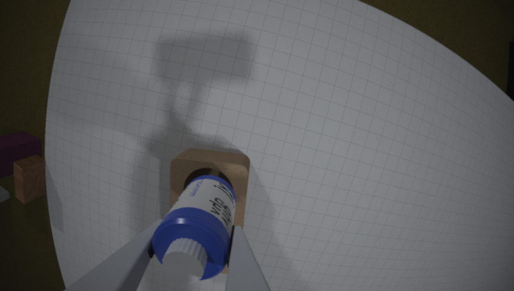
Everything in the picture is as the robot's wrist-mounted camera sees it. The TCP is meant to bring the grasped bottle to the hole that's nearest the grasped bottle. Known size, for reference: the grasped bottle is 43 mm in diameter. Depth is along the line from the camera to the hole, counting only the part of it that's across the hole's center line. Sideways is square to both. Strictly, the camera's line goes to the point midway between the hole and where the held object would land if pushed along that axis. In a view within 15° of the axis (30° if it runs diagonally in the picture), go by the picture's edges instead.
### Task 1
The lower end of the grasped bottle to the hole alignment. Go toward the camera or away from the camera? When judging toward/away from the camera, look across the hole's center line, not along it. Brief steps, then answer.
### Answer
Leading end at (210, 199), hole at (208, 192)
Gap along the axis ≈ 14.2 mm
Pushed straight in, it lands at (213, 192)
Its miss has a component of 2.4 px toward the camera
Scale that way ≈ 1.02 px/mm
Offset = 2.4 / 1.02 = 2.4 mm
=> Away

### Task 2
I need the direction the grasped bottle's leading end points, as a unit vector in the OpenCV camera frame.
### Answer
[-0.02, -0.18, 0.98]

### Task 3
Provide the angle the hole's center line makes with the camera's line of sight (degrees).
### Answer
25°

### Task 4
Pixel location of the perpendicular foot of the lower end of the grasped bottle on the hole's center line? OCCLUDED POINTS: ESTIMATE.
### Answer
(204, 198)
